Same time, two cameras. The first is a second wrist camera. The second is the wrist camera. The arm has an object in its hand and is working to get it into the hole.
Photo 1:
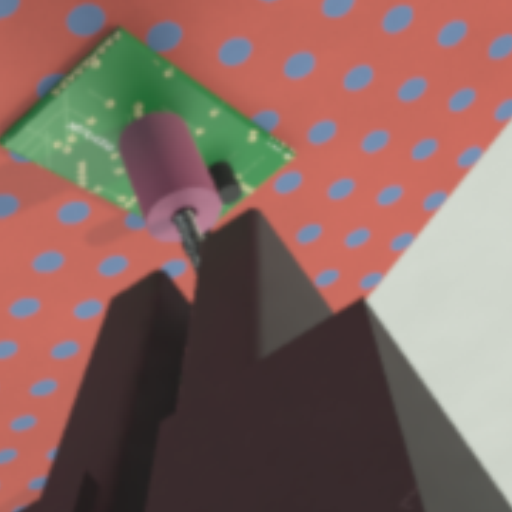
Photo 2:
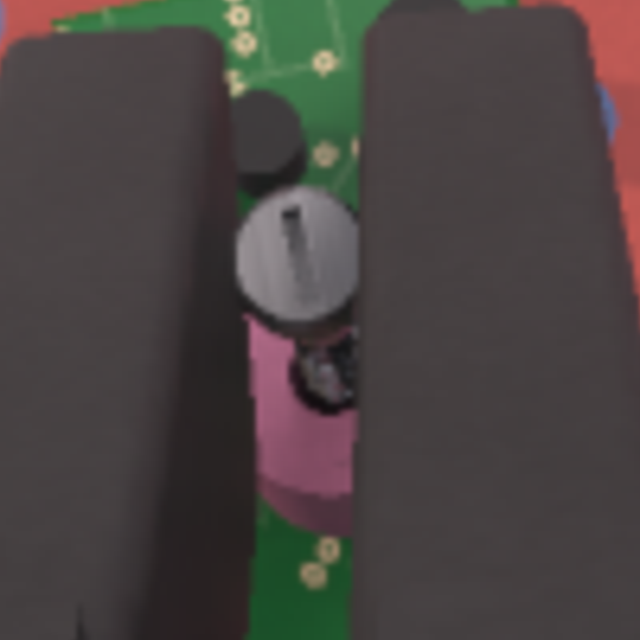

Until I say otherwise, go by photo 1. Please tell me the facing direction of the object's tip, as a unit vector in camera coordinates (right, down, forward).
[-0.34, -0.68, 0.65]
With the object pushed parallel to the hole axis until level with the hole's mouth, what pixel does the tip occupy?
(183, 217)
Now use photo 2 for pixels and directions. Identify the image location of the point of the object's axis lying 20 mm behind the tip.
(308, 280)
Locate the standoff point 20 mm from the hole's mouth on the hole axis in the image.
(303, 286)
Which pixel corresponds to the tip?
(336, 369)
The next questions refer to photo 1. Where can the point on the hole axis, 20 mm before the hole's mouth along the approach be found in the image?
(229, 327)
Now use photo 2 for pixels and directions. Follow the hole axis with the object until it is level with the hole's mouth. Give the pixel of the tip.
(336, 369)
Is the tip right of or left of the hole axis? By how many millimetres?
Right, 0.3 mm
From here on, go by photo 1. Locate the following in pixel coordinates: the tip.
(183, 217)
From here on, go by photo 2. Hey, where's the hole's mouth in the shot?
(330, 372)
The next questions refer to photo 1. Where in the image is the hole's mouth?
(184, 215)
